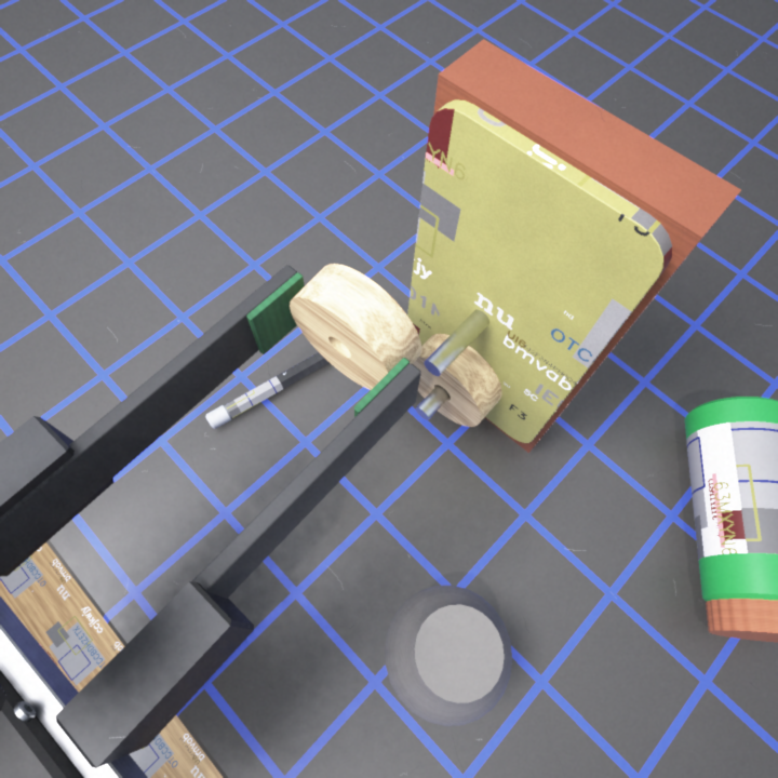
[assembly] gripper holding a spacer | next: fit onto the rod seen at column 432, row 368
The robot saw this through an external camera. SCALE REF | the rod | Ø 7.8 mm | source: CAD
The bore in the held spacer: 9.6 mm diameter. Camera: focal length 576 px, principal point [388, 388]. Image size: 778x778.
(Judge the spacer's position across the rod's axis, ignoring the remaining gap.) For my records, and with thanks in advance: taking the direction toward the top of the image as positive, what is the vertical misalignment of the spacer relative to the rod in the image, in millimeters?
+28.6 mm
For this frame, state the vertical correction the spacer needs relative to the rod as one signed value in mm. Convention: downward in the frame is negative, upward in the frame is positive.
-28.6 mm
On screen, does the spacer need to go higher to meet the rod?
No
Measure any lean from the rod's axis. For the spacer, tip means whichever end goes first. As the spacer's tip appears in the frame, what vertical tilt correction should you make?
Tip tilted down
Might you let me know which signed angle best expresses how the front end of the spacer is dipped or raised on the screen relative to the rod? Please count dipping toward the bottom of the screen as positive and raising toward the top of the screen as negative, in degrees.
-4°
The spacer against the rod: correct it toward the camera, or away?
away
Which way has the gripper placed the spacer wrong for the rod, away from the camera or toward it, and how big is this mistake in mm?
Toward the camera, 19.1 mm.
